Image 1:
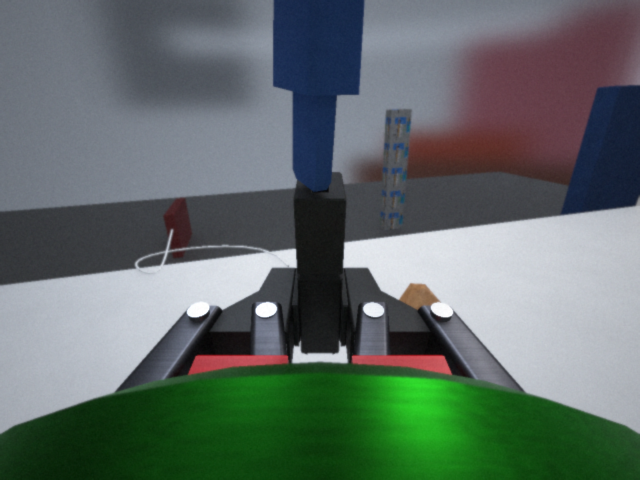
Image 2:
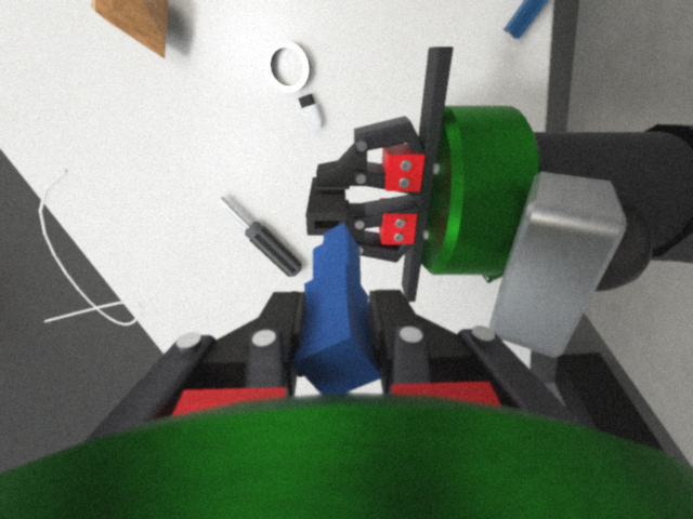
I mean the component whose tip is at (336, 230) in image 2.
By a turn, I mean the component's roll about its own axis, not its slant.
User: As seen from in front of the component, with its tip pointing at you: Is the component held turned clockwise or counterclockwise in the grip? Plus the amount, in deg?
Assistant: Clockwise, 30 deg

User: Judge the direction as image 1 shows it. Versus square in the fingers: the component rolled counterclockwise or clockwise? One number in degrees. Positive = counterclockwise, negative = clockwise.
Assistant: 30

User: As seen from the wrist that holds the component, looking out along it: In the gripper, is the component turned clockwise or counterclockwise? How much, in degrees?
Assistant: Counterclockwise, 30 deg

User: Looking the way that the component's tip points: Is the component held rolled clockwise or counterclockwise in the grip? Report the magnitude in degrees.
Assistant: Counterclockwise, 30 deg
